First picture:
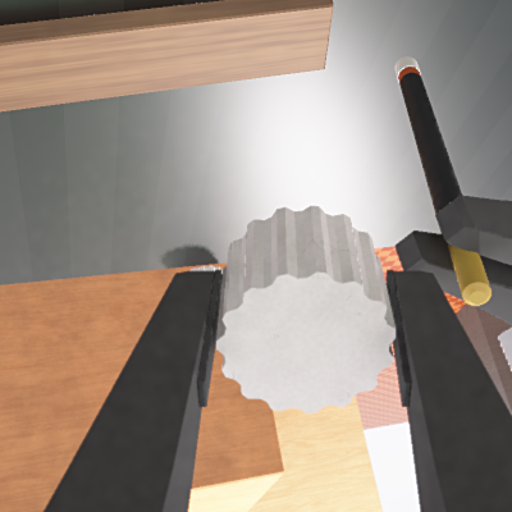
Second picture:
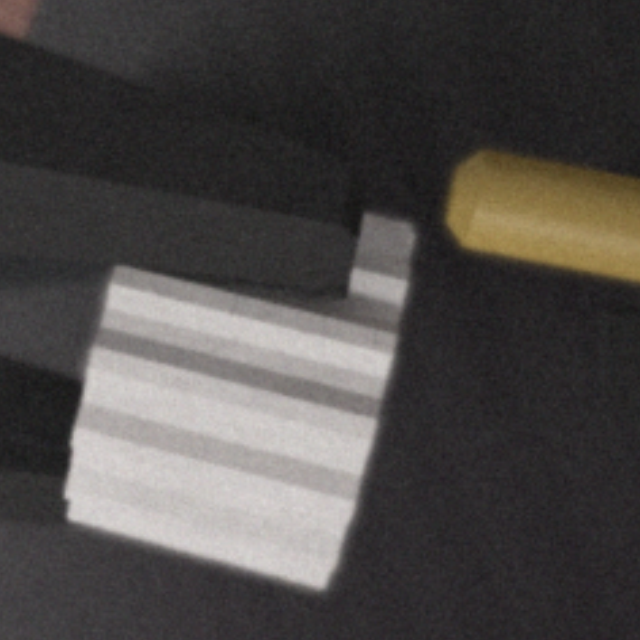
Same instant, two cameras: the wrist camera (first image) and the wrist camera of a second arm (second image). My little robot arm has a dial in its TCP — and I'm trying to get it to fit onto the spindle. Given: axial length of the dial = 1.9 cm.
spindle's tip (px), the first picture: (478, 297)
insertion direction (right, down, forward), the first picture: [0.00, -0.47, 0.88]
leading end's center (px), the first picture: (302, 273)
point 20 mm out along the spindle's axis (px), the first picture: (504, 381)
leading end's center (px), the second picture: (367, 404)
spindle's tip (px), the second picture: (452, 194)
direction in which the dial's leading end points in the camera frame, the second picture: [0.96, 0.24, -0.11]
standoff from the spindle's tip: 1 mm
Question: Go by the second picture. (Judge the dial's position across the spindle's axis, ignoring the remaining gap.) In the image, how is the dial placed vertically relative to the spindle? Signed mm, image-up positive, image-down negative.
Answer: -14 mm
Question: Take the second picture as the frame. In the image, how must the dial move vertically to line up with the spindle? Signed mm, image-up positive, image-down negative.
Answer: +14 mm
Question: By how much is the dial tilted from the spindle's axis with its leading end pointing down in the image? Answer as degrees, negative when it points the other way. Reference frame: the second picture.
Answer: 3
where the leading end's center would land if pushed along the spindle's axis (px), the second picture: (377, 407)
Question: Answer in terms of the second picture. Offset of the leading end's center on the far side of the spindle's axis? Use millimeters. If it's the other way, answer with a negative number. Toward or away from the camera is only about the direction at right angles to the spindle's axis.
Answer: 28
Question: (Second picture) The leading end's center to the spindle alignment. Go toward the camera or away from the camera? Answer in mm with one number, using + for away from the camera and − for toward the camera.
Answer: -28
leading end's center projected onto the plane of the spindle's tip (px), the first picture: (302, 270)
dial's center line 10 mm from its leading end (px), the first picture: (304, 310)
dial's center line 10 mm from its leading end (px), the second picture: (233, 370)
